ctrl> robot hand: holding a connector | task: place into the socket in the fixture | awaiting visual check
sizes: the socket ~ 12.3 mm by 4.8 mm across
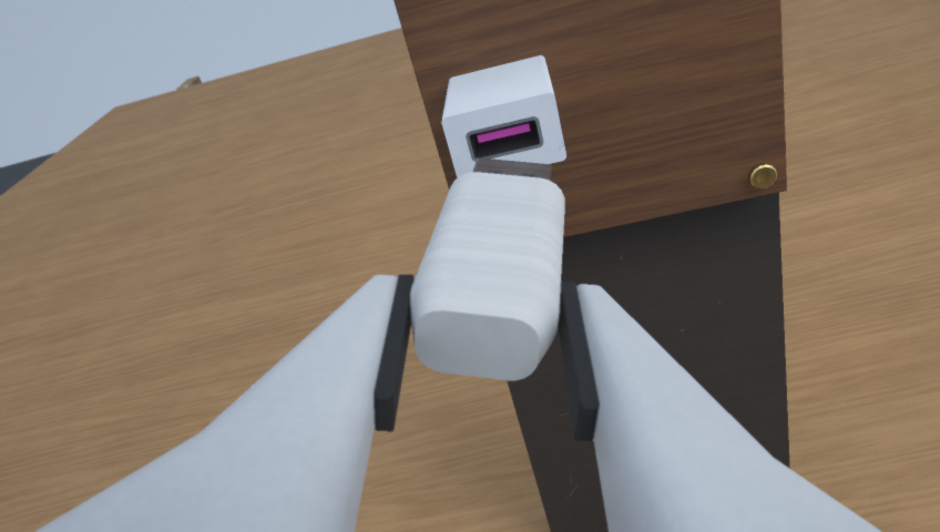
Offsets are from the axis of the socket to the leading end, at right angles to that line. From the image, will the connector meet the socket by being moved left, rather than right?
Yes
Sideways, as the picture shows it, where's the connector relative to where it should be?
Too far right
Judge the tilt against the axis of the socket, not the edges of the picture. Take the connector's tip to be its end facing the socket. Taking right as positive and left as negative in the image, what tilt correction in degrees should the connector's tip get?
-7°
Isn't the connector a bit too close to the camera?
Yes
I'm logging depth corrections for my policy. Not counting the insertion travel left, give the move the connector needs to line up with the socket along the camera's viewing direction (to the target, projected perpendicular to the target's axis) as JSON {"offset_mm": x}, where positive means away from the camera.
{"offset_mm": 0.6}
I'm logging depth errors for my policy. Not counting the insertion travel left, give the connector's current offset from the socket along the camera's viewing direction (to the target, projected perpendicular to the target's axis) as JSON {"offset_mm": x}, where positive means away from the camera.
{"offset_mm": -0.6}
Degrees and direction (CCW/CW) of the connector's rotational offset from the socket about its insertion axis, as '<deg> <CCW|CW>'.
17 CW
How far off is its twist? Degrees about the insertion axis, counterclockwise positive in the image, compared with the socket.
-17
